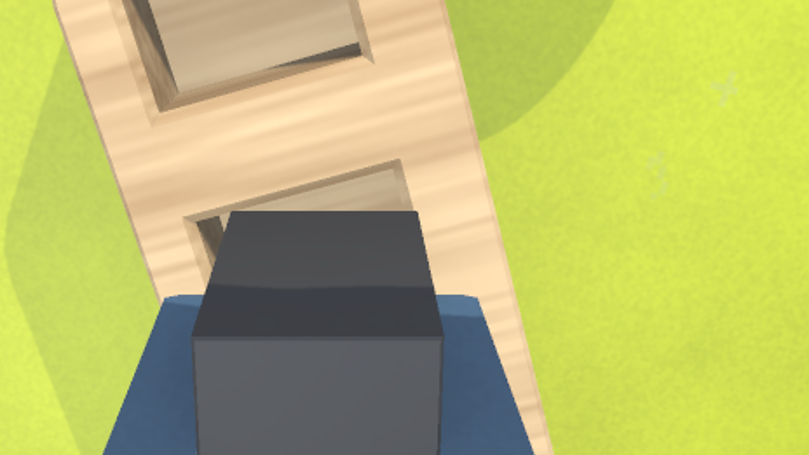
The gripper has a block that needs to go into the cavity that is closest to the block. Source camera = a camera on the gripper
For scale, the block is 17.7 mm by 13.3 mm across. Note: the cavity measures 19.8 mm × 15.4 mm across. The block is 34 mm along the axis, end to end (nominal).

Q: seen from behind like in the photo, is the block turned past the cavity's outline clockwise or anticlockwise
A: clockwise
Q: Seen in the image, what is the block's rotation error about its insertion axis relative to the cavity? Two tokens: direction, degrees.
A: clockwise 15.8
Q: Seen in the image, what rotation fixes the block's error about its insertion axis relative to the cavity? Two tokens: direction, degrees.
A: anticlockwise 15.8
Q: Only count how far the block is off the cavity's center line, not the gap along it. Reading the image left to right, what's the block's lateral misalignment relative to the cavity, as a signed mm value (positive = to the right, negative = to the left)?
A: +1.0 mm
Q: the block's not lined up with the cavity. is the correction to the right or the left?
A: to the left
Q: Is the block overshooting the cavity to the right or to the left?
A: right
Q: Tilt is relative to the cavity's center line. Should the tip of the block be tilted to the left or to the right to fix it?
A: The tip should be tilted to the right.
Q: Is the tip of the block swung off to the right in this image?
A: No.
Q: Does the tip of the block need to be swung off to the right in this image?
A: Yes.
